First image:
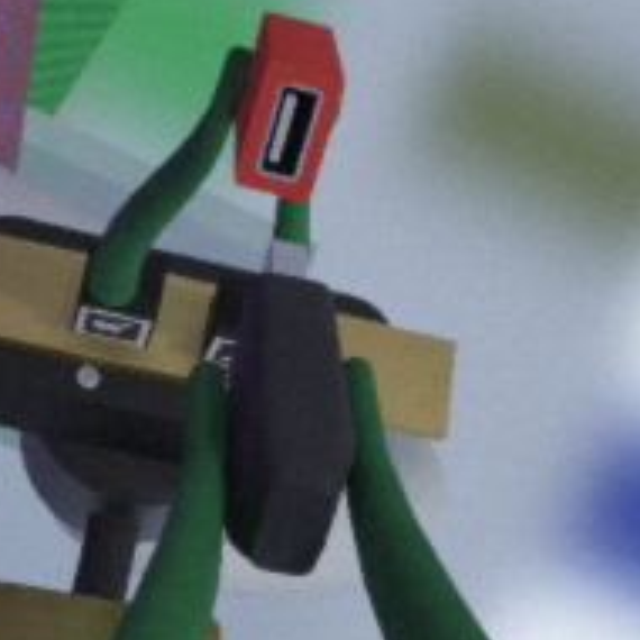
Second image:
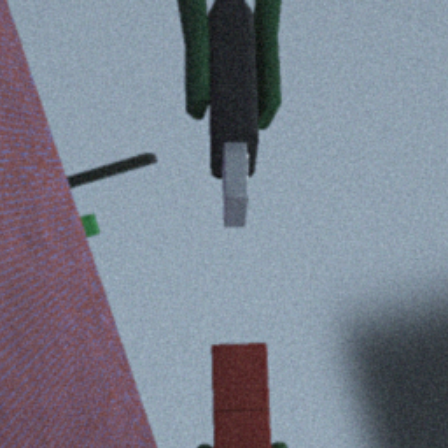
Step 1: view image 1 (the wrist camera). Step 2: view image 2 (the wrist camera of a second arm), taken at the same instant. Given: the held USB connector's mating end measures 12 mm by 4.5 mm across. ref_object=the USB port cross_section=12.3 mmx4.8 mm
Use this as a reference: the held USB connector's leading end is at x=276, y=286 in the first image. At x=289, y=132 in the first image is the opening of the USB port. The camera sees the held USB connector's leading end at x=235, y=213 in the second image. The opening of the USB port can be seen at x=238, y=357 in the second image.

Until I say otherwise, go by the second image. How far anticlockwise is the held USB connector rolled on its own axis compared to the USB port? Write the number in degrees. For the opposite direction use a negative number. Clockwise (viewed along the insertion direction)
+2.2
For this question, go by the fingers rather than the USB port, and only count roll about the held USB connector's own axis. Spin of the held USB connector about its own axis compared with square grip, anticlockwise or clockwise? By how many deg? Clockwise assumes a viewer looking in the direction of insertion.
13.9° clockwise
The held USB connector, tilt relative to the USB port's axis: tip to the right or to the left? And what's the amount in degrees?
0.0°
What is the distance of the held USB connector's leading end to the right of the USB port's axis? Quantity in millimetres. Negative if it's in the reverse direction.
0
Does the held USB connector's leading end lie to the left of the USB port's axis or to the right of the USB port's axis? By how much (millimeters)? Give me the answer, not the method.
0 mm
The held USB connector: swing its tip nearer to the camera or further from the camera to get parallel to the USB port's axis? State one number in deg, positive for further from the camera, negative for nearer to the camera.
0.0
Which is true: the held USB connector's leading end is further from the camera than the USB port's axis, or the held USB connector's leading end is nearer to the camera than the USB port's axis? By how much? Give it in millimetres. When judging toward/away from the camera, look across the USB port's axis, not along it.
10 mm nearer
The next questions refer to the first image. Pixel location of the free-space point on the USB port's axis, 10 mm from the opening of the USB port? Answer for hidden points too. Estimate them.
x=292, y=159
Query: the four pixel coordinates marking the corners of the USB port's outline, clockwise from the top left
x=284, y=85, x=319, y=94, x=293, y=178, x=259, y=169
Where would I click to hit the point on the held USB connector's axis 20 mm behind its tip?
x=281, y=370
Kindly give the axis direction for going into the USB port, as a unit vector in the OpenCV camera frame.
[-0.02, -0.46, 0.89]
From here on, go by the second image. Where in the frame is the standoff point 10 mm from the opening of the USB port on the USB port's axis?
x=236, y=312
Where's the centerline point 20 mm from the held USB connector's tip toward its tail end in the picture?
x=232, y=124
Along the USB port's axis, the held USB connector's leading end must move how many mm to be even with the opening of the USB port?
27 mm
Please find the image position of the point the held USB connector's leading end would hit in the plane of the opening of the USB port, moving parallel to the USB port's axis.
x=240, y=341
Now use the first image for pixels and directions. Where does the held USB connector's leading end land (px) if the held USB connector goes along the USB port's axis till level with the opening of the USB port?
x=270, y=199
